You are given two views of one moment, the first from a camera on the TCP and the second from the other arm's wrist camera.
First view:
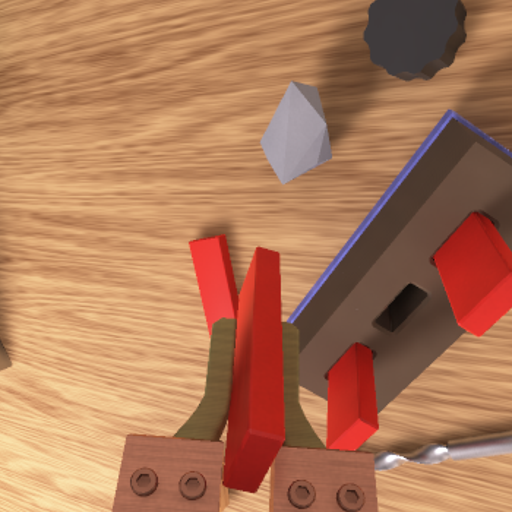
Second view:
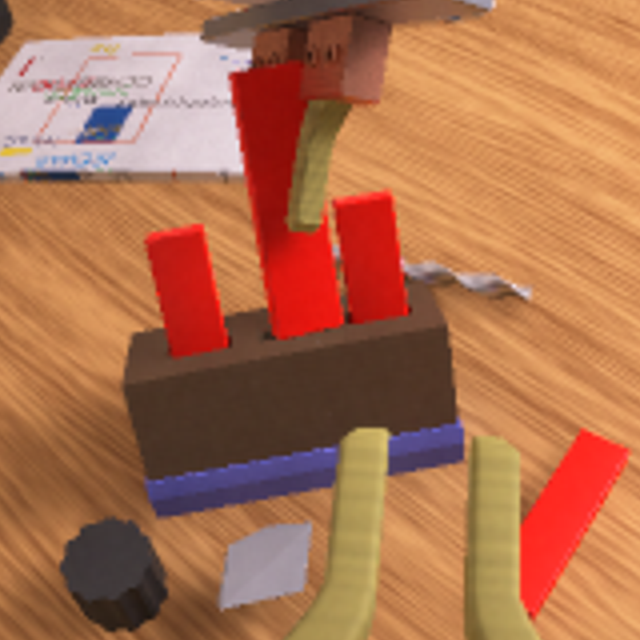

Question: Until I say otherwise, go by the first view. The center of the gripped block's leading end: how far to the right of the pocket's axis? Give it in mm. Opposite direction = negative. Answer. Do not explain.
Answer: -37
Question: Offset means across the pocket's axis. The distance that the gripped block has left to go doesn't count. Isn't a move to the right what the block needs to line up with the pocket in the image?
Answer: Yes
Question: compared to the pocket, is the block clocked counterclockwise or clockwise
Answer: counterclockwise
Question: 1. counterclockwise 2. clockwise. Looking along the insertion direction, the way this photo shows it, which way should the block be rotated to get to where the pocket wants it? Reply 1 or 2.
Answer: 2
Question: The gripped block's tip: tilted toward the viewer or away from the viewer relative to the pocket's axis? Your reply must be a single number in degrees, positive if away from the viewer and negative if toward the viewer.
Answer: -5
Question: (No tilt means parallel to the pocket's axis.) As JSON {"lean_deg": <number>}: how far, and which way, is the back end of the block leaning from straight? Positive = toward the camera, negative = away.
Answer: {"lean_deg": -5}
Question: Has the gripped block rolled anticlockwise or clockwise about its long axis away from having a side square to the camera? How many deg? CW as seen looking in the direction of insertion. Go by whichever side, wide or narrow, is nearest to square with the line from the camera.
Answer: 16° clockwise
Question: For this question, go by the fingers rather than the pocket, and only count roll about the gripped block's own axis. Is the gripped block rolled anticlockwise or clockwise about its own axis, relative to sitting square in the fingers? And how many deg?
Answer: 14° clockwise
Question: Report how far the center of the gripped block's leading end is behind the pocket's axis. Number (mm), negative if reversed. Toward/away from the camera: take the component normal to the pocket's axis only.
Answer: -20
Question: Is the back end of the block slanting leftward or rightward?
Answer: It slants rightward.
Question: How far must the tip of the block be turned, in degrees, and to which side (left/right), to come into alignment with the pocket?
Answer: 6 degrees, right
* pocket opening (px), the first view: (401, 310)
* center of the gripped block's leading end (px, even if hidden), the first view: (259, 274)
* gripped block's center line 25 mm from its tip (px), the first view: (256, 336)
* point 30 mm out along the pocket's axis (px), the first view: (414, 375)
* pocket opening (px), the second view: (288, 329)
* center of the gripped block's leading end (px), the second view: (308, 330)
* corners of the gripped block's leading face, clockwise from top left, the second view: (275, 335), (335, 321), (341, 326), (280, 340)
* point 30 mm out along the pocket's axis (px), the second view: (269, 222)
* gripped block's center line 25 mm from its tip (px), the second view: (289, 219)
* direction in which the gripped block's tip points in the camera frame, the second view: [0.13, 0.90, 0.41]
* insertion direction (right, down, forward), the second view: [0.12, 0.84, 0.52]
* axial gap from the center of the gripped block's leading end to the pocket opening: 17 mm
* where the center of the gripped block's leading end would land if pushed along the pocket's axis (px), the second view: (320, 397)
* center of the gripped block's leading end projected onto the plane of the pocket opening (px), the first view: (266, 246)
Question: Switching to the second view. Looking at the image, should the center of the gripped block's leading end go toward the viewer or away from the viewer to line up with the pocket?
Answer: away
